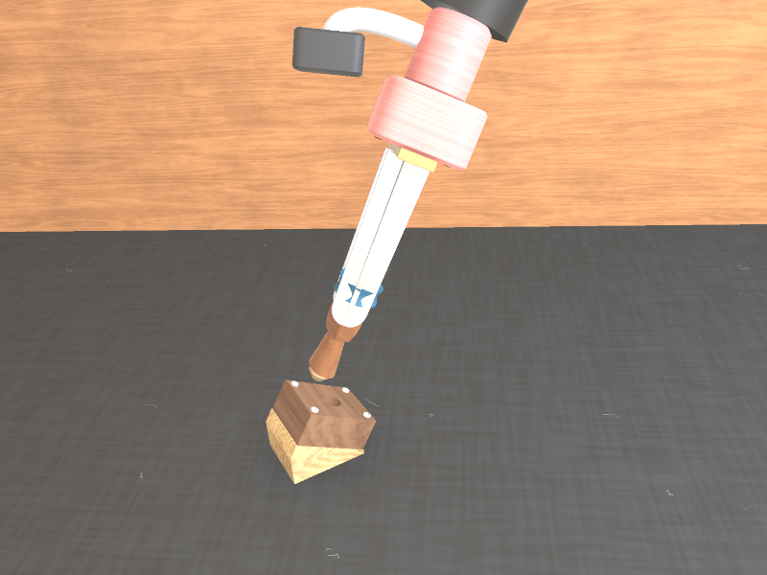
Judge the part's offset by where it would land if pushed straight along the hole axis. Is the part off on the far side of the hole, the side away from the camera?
No
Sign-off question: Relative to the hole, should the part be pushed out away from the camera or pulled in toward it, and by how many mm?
Out away from the camera, 17 mm
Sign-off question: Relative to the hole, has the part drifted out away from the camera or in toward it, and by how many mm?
In toward the camera, 17 mm
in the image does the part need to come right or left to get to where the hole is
right
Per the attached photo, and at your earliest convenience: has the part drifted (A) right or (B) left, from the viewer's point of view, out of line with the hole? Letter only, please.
B
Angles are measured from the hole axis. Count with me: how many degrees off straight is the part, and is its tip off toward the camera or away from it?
10 degrees, away from the camera.
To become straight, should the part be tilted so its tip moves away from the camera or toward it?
It should be tilted so its tip moves toward the camera.
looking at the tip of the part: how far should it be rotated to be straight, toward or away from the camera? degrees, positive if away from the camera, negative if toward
-10°
